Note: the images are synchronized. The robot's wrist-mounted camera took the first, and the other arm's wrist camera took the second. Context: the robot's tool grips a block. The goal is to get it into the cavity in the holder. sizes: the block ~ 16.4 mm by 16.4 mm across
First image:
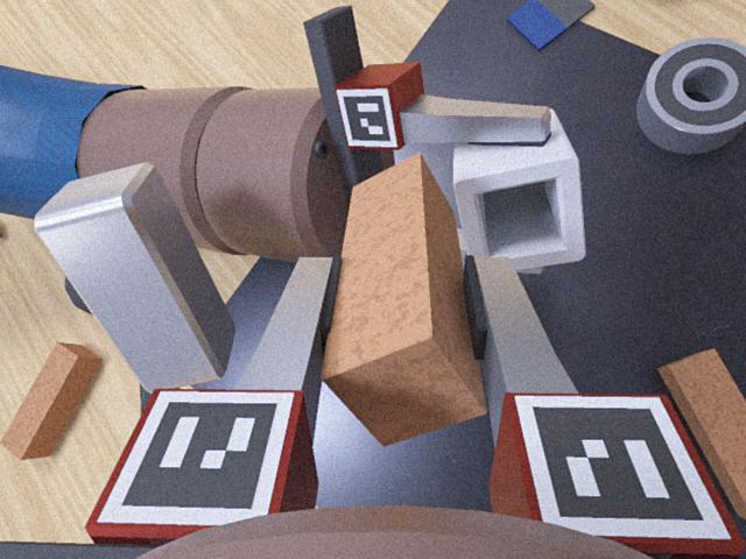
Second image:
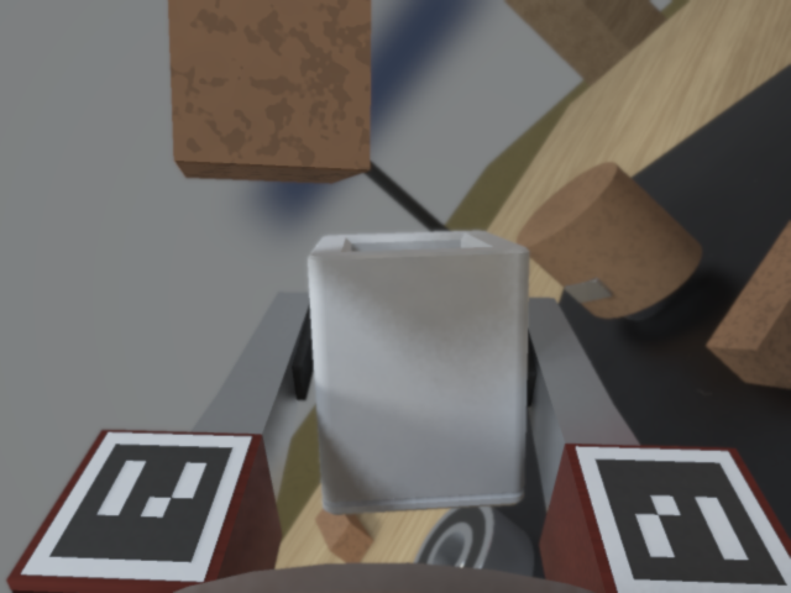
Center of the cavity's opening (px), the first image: (521, 221)
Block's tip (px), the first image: (404, 199)
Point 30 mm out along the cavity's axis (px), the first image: (536, 296)
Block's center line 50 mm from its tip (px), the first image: (405, 362)
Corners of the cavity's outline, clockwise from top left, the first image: (477, 195), (556, 180), (563, 246), (489, 258)
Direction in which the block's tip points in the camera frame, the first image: [0.05, -0.59, 0.80]
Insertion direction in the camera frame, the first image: [0.13, -0.57, 0.81]
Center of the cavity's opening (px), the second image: (411, 241)
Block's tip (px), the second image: (268, 175)
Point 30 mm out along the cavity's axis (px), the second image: (406, 21)
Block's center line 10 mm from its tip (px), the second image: (266, 70)
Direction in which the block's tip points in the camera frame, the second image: [-0.01, 0.99, 0.13]
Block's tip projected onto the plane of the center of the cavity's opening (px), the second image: (275, 271)
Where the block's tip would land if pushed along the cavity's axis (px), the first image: (407, 181)
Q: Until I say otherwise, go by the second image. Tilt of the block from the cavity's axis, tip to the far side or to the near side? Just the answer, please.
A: Near side
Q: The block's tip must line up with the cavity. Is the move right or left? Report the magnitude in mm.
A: Right, 17 mm
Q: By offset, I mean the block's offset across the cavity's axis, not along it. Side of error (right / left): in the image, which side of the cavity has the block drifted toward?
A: Left
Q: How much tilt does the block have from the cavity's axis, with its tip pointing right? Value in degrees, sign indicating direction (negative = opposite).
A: -3
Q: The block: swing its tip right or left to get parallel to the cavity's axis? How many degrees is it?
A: Right, 3 degrees
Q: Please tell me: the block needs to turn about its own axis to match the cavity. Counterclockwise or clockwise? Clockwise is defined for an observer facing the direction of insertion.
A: Clockwise
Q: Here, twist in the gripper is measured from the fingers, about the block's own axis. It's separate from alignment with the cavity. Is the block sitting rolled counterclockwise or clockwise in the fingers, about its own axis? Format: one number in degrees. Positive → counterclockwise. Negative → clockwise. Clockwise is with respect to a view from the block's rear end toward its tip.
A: 29
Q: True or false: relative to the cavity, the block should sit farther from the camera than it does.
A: True
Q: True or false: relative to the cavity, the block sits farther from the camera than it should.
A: False
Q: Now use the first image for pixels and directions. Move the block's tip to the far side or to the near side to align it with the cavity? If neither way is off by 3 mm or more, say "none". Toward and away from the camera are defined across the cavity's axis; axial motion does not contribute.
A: Far side
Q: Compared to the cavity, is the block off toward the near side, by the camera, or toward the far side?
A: Toward the near side, 12 mm.
